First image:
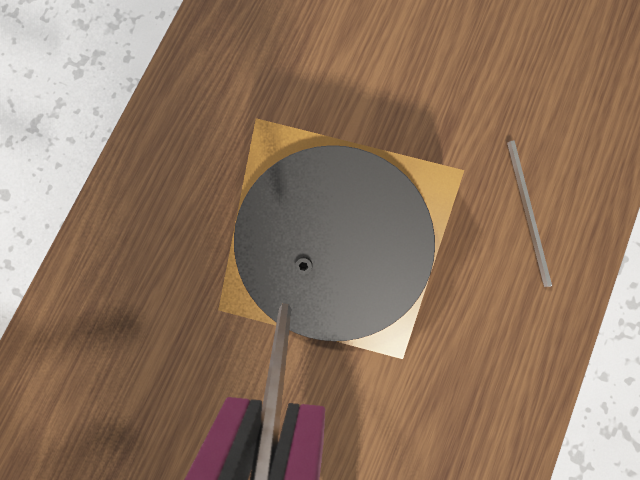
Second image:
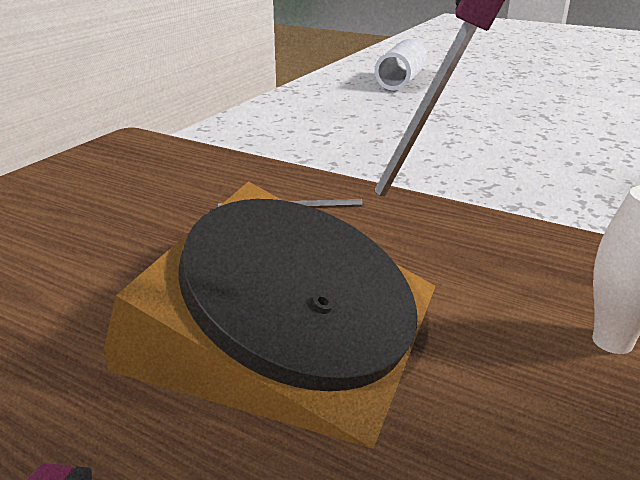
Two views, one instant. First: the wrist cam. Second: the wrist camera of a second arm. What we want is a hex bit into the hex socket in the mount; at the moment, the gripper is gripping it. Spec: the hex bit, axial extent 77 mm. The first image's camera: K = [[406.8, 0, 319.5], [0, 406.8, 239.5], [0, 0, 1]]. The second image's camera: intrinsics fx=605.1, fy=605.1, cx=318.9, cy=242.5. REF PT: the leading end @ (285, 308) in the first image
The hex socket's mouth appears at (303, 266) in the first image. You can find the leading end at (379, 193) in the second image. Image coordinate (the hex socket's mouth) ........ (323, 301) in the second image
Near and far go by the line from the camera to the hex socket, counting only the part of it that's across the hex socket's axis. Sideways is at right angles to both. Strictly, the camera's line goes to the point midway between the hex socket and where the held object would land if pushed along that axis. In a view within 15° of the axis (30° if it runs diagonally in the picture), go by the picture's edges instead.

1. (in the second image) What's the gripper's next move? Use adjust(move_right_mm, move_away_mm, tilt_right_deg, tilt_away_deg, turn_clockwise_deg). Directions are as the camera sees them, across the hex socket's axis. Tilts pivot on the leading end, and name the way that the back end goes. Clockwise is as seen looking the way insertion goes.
adjust(-0.1, 0.0, -1, -7, 11)

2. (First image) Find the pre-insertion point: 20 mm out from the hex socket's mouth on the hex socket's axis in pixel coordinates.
(297, 280)

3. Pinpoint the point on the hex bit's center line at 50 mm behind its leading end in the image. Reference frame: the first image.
(272, 405)

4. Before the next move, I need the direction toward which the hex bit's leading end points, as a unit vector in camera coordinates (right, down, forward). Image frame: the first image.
[-0.03, -0.26, 0.97]

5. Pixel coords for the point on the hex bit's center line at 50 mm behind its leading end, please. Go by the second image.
(463, 38)

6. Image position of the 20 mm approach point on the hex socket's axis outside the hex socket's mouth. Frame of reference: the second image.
(344, 260)

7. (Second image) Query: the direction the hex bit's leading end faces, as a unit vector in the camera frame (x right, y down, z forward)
[-0.39, 0.78, 0.48]

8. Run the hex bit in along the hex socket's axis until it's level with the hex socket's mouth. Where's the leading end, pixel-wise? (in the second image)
(323, 301)

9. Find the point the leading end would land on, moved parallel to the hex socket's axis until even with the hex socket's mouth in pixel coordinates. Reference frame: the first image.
(303, 266)
